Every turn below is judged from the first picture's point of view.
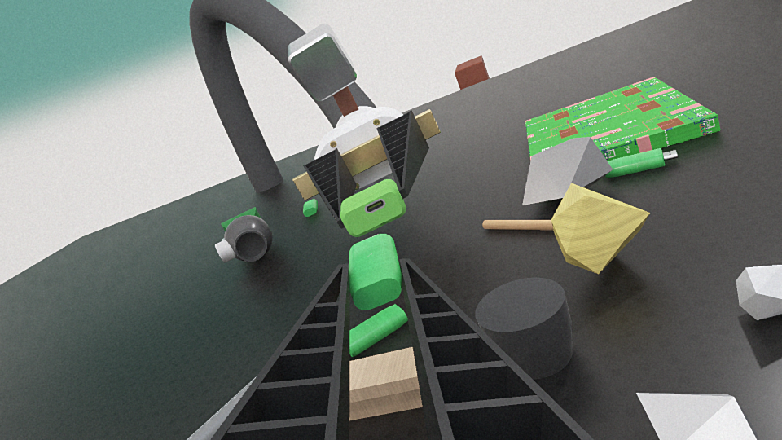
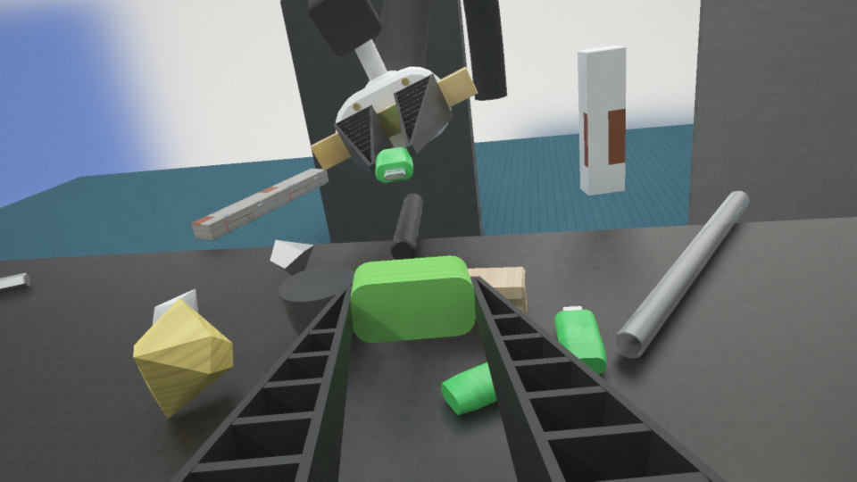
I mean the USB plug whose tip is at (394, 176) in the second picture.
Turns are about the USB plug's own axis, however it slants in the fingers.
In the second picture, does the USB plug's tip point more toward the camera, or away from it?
Toward
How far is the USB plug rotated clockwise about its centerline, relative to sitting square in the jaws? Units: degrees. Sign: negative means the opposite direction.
-18.4
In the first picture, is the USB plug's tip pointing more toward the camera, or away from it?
Away
